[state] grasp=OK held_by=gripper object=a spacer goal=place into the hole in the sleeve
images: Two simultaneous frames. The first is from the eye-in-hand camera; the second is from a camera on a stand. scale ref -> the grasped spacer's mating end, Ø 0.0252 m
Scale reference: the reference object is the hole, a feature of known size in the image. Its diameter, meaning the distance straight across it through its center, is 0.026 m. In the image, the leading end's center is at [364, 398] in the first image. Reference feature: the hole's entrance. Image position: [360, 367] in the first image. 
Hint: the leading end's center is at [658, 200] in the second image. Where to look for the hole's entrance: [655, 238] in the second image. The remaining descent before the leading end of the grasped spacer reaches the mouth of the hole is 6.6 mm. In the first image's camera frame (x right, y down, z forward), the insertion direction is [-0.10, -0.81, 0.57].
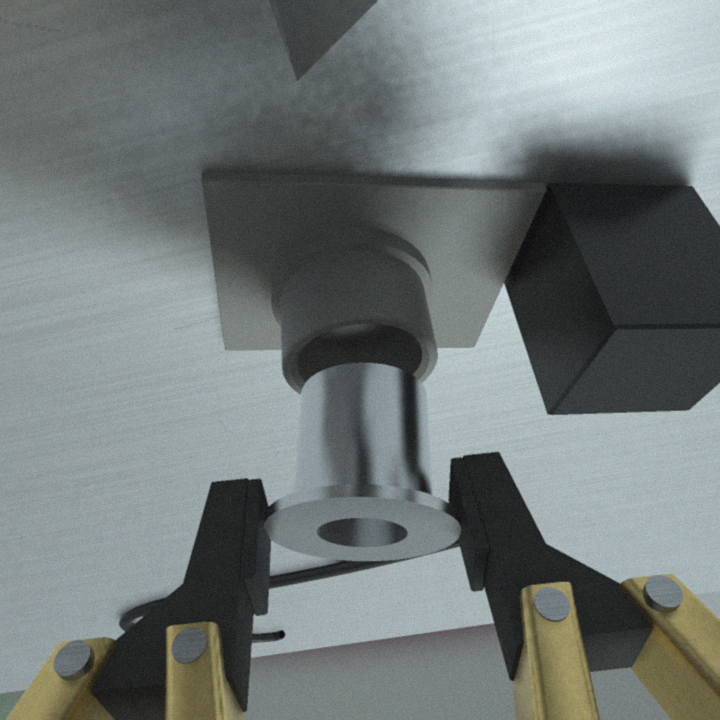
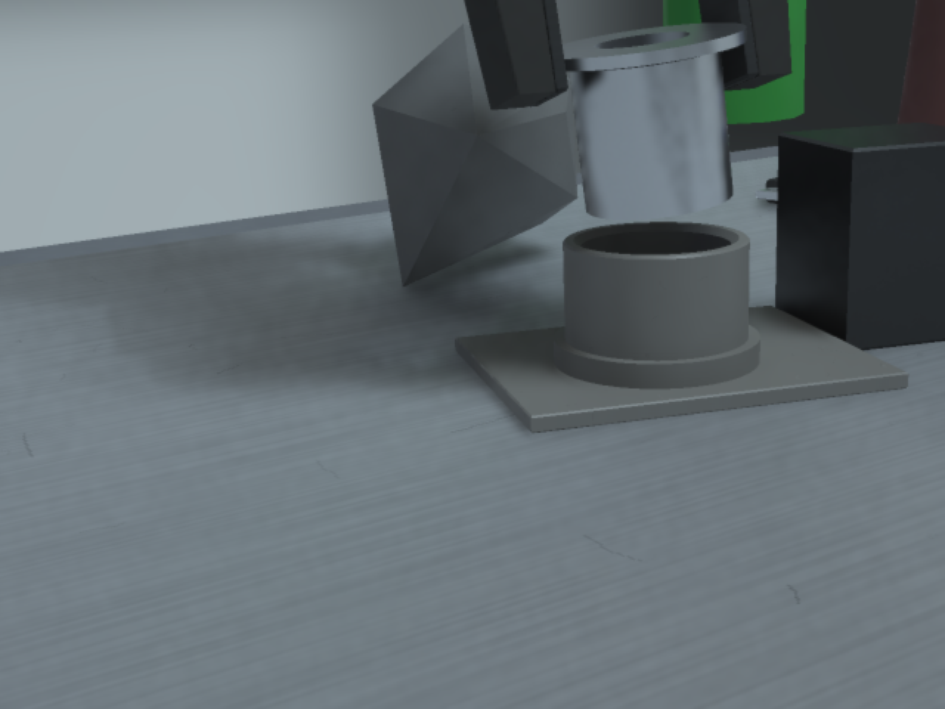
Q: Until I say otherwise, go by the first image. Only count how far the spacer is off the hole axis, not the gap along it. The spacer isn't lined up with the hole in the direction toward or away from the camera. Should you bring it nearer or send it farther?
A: Nearer
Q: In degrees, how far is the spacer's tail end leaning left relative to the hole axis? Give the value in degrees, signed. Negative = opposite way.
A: +6
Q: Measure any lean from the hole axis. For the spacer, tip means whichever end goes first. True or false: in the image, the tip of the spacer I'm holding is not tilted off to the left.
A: True
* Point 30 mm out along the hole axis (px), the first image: [377, 508]
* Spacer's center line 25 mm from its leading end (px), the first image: [362, 520]
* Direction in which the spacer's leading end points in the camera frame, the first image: [0.02, -0.82, 0.57]
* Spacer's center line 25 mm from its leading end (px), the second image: [643, 53]
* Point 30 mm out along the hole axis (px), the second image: [654, 61]
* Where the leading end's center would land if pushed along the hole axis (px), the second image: [659, 239]
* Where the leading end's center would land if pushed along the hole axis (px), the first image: [360, 370]
